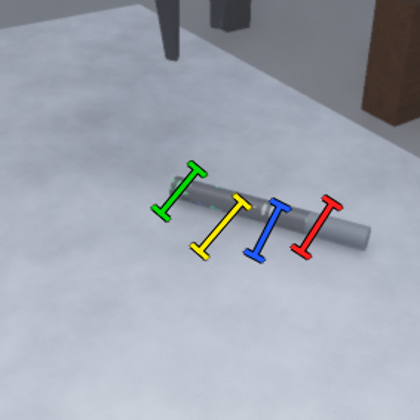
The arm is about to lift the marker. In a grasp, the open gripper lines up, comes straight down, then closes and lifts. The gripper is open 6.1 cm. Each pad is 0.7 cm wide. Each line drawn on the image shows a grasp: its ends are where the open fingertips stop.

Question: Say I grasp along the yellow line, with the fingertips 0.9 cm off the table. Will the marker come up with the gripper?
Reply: No.
